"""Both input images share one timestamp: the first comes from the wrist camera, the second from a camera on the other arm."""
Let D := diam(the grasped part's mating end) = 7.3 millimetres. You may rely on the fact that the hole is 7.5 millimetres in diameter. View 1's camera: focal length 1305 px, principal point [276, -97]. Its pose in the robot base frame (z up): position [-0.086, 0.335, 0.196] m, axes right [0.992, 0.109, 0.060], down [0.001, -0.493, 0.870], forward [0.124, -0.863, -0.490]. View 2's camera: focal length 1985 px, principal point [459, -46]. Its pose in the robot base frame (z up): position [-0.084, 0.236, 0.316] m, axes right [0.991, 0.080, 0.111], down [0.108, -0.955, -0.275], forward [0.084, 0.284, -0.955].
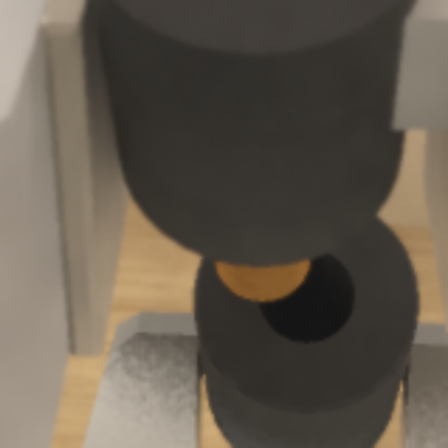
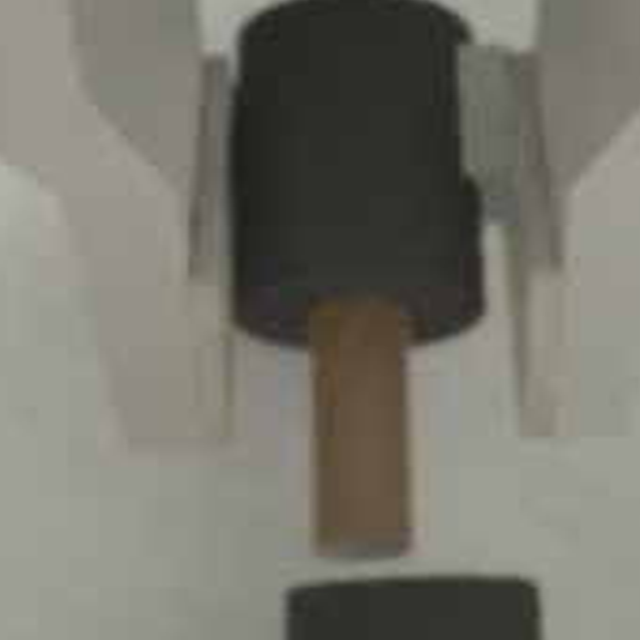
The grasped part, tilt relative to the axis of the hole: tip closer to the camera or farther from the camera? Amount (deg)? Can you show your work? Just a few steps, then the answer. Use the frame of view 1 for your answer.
Tip at [262, 258]
30 mm back along its center line: [259, 19]
If it were straight, that would be at [258, 73]
The difference has a component of 55.6 px farther from the camera
At about 14.94 px/mm, that's 55.6 / 14.94 = 3.7 mm
Its back end leans asin(3.7 / 30) = 7° that way, so its tip points closer to the camera
Final answer: closer, 7°
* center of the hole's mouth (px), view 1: [306, 294]
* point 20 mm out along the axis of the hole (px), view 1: [312, 190]
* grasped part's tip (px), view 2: [362, 551]
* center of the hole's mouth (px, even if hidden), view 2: [412, 585]
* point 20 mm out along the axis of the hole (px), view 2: [405, 297]
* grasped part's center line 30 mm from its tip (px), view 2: [356, 156]
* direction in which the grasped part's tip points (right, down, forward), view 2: [0.04, 0.87, -0.48]
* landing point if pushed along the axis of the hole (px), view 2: [363, 589]
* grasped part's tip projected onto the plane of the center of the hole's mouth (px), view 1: [263, 270]

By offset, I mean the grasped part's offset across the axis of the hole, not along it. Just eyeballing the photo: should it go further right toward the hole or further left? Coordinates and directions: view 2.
It should go further right.

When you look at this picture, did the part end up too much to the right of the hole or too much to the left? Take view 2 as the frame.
left
